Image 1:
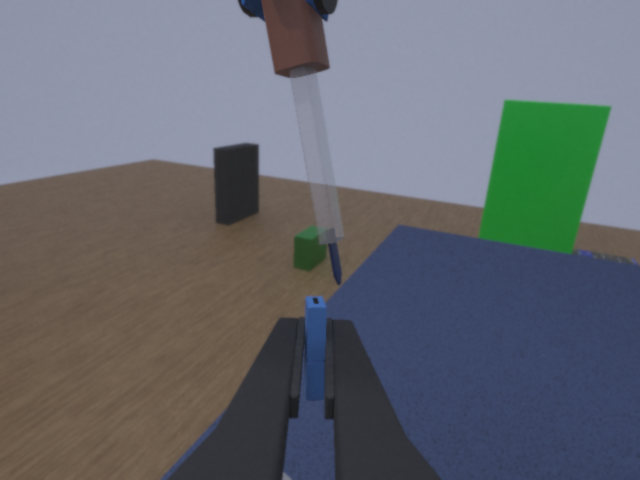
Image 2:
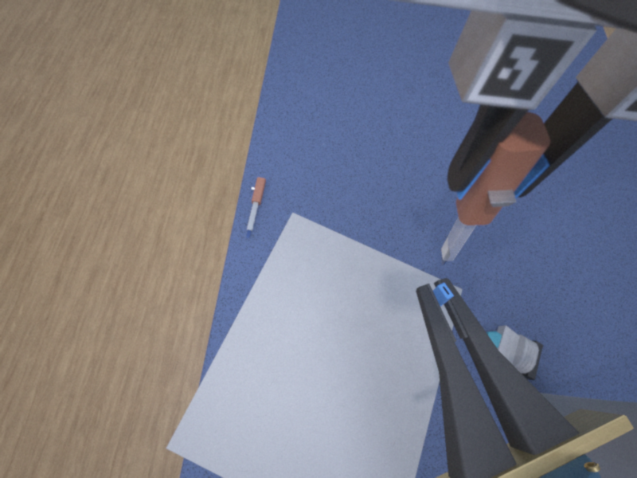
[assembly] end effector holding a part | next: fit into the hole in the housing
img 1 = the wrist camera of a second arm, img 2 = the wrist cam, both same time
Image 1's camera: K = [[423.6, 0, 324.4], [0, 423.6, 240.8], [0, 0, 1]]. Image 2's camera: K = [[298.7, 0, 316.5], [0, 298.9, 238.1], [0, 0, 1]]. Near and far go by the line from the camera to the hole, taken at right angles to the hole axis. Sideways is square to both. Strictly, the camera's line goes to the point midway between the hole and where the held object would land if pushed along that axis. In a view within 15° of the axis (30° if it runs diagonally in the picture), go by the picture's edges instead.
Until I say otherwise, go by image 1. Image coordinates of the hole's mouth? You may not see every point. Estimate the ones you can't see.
[315, 300]
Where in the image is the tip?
[339, 284]
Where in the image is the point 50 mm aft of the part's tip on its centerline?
[307, 95]
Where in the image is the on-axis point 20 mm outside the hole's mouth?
[317, 217]
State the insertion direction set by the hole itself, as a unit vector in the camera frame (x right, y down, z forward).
[-0.03, 0.99, 0.16]
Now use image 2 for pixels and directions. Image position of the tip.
[442, 262]
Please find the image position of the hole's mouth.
[445, 290]
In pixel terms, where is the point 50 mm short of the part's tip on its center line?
[469, 217]
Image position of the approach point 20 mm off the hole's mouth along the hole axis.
[462, 274]
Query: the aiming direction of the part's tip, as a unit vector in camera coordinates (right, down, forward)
[0.16, 0.43, 0.89]
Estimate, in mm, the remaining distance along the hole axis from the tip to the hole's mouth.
0.3 mm
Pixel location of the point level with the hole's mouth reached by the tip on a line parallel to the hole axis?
[441, 262]
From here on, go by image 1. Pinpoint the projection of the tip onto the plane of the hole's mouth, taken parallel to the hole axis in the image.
[339, 285]
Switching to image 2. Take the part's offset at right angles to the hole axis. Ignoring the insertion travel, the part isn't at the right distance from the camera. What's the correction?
Bring it closer to the camera.
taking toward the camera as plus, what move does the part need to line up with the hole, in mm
+11.5 mm
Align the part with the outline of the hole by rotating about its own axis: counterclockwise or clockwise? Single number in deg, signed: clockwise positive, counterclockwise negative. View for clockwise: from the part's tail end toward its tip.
-28
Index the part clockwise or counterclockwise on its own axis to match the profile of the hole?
Counterclockwise
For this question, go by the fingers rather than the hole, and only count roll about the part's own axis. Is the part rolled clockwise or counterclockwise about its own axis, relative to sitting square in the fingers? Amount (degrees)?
Counterclockwise, 1°
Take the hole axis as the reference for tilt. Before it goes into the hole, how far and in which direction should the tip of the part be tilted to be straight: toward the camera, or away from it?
11° toward the camera
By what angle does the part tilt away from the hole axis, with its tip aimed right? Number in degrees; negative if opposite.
3
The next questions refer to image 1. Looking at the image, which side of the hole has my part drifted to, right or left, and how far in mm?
Right, 5.9 mm
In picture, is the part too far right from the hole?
Yes
